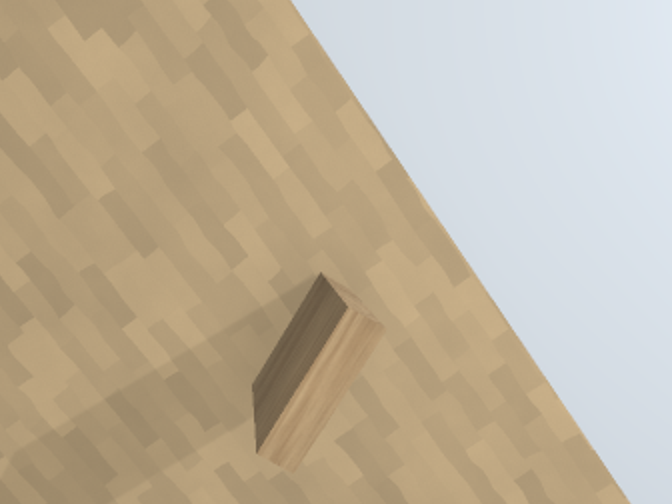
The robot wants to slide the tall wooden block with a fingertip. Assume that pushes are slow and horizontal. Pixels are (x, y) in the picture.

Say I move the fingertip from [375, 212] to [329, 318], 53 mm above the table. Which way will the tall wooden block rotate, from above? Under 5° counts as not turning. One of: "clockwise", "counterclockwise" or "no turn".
no turn
